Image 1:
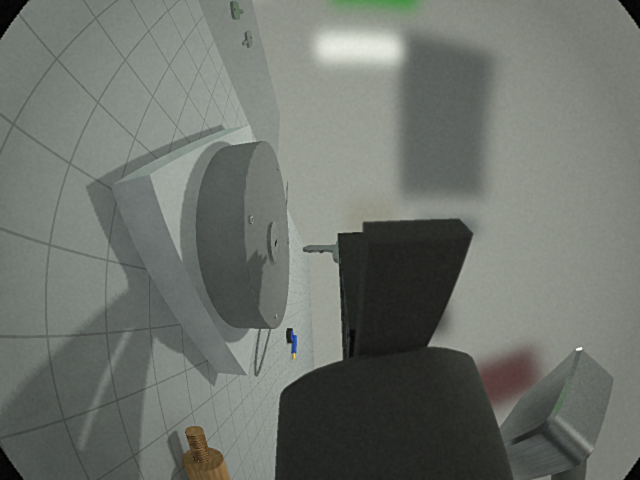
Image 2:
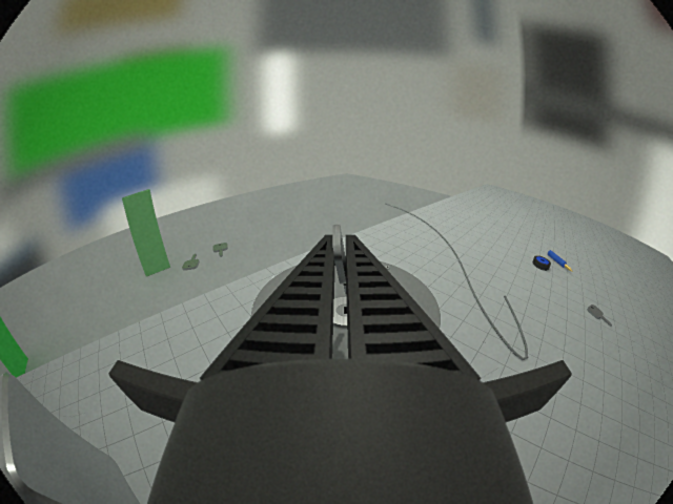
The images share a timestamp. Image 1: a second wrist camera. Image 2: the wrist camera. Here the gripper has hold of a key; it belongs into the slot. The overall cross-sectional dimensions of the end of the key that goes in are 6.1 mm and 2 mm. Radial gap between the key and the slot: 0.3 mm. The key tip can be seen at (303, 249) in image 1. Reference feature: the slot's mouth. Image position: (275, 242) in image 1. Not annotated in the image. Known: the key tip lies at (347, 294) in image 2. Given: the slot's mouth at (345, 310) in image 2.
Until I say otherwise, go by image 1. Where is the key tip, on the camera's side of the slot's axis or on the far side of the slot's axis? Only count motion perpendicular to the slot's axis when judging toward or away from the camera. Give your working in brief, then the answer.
Image 1: tip at (303, 249), slot at (275, 242)
Image 2: tip at (347, 294), slot at (345, 310)
Let g be the gap along the axis, d the offset away from image 1's camera, and s the offset downward in image 1
s ≈ 4.9 mm
In image 1 it looks 16.1 mm out along the axis: 0.98 g + 0.21 d = 16.1
In image 2 it looks 0.8 mm across the axis (right is positive): 0.54 d + 0.84 s = 0.8
Solving: g = 17.7 mm, d = -6.1 mm
=> camera's side
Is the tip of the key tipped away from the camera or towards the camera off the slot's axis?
away
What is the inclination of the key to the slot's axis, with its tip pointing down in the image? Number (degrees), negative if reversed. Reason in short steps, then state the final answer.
Tip at (303, 249)
20 mm back along its center line: (336, 249)
If it were straight, that would be at (337, 247)
The difference has a component of 1.3 px down in the image
At about 1.72 px/mm, that's 1.3 / 1.72 = 0.8 mm
Its rear end leans asin(0.8 / 20) = 2° that way, so its tip points up in the image
=> -2
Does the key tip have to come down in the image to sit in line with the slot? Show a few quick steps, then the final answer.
Tip at (303, 249), slot at (275, 242)
Gap along the axis ≈ 17.8 mm
Pushed straight in, it lands at (274, 250)
Its miss has a component of 7.9 px down in the image
Scale that way ≈ 1.63 px/mm
Offset = 7.9 / 1.63 = 4.8 mm
=> no
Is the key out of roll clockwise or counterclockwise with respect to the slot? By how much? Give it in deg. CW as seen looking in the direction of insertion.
Can't tell exactly from this view: somewhere between 25° clockwise and 7° counterclockwise. A closer look or another angle would help.
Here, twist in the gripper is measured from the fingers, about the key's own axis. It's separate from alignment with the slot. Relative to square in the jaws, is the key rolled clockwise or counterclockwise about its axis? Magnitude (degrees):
Can't tell exactly from this view: probably between 25° clockwise and 7° counterclockwise. A closer look or another angle would help.
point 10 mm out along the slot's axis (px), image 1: (291, 242)
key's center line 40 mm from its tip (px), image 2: (336, 237)
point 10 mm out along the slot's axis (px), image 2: (346, 297)
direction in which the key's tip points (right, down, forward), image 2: [0.13, 0.72, 0.68]
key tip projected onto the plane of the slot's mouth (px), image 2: (347, 318)
